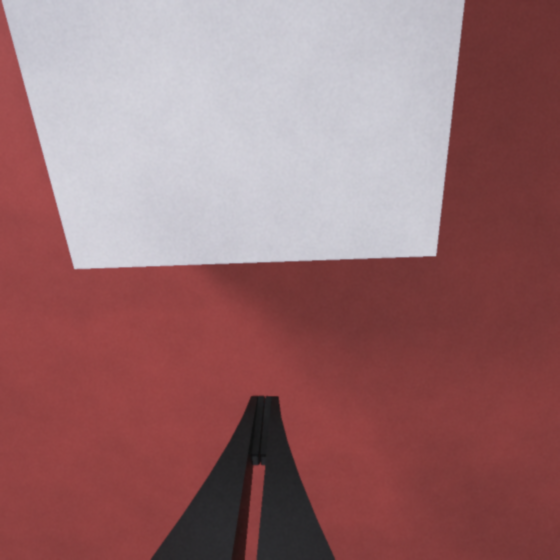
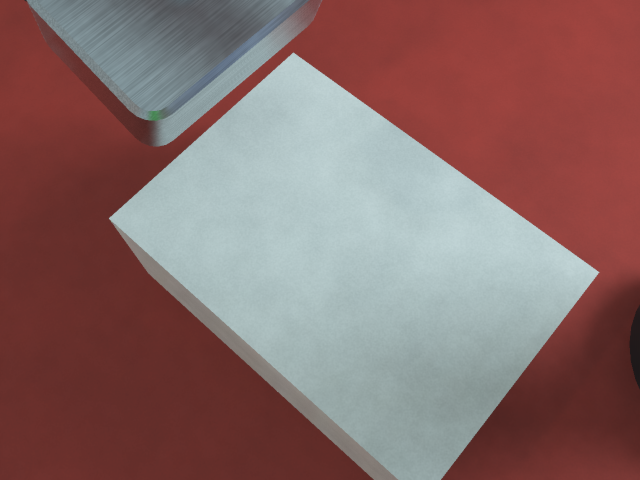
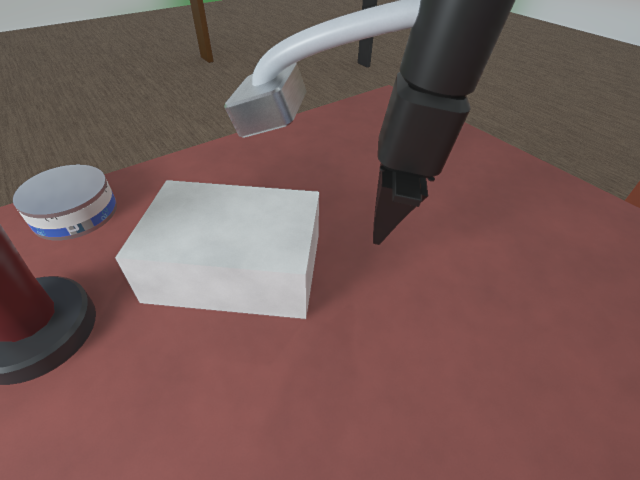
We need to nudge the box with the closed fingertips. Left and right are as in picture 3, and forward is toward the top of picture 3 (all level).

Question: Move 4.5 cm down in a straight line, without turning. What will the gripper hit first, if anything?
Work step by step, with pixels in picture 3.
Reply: Path of the gripper's tip: [376, 240] to [370, 274]
Height above the table: 5.0 cm to 0.5 cm
Nothing is in the way.
Answer: Nothing
